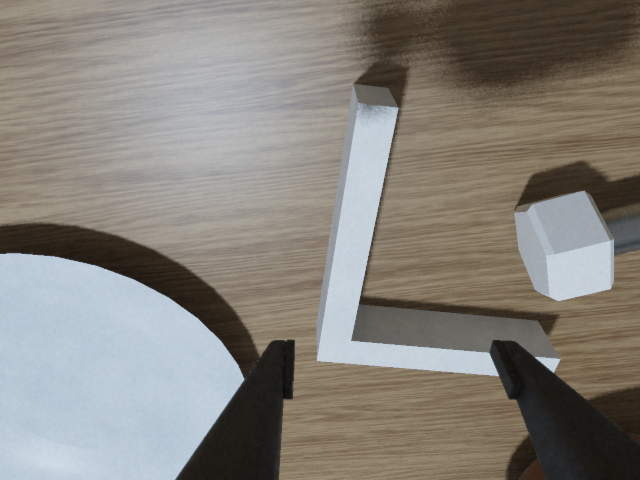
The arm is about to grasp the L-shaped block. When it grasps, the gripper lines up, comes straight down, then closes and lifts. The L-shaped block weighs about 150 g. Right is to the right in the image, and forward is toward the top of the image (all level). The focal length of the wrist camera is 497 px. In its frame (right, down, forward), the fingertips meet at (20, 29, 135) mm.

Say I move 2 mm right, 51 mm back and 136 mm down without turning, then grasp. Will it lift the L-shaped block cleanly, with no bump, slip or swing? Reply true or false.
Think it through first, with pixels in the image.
Open fingertips: (309, 245) and (404, 245)
Their height above the table: 9 mm
Way in: clear.
The fingers overlap it by 25 mm from their tips.
Width at the pads: 17 mm
Once gripped, the pads press on it about 5° from head-on.
Weight: about 150 g
Center of mass: (396, 286), 36 mm horizontally from the middle of where it's gripped
The pads can hold that.
Answer: true

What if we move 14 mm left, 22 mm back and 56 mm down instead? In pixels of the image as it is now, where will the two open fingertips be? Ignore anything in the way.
(266, 288) and (401, 288)

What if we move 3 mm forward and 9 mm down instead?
(295, 315) and (482, 316)

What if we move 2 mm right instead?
(301, 345) and (496, 345)

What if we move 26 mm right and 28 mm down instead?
(378, 283) and (543, 283)

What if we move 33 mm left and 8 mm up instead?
(166, 368) and (373, 368)

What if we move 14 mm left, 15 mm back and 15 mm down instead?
(254, 347) and (424, 347)

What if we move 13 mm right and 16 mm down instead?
(341, 307) and (518, 308)

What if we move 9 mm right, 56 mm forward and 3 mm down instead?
(330, 144) and (571, 146)
